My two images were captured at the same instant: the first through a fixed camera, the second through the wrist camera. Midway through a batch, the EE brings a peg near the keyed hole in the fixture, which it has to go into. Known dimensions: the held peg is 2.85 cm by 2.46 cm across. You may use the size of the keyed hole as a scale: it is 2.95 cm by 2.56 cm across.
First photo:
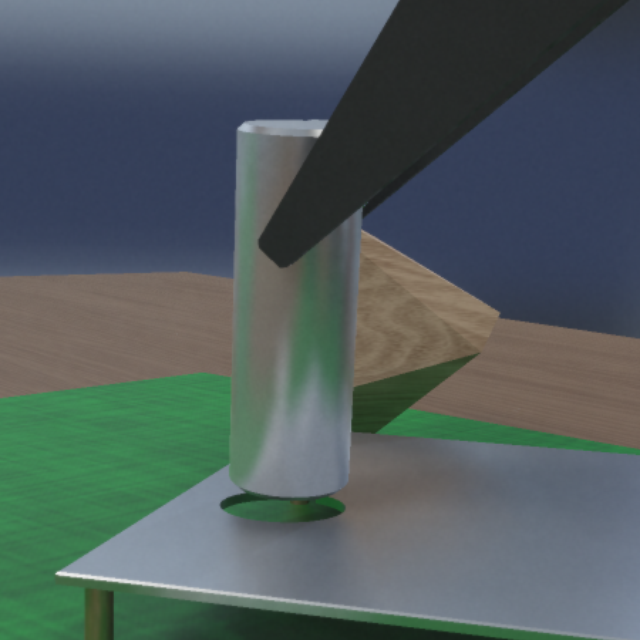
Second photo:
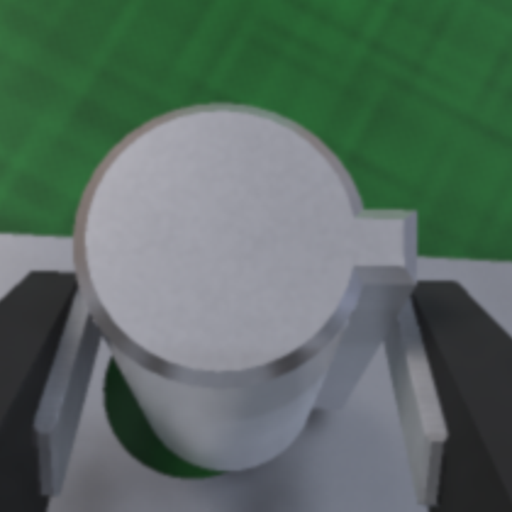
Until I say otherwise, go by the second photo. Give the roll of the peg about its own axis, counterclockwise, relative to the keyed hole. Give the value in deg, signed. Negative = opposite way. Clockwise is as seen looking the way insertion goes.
0
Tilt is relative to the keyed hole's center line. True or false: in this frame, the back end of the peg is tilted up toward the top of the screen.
False
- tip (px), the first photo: (288, 481)
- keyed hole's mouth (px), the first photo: (282, 505)
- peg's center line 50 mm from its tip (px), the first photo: (297, 240)
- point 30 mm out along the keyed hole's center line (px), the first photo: (286, 359)
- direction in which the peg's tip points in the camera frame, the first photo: [-0.03, 0.96, 0.29]
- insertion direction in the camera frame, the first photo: [-0.02, 0.98, 0.19]
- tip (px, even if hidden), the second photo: (227, 385)
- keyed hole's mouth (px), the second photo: (191, 391)
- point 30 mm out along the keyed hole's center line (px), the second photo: (207, 342)
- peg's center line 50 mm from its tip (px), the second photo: (223, 302)
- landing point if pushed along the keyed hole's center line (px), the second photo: (225, 391)
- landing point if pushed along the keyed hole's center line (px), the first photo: (288, 500)
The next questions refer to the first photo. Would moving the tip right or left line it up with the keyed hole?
left
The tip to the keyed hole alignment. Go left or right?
left
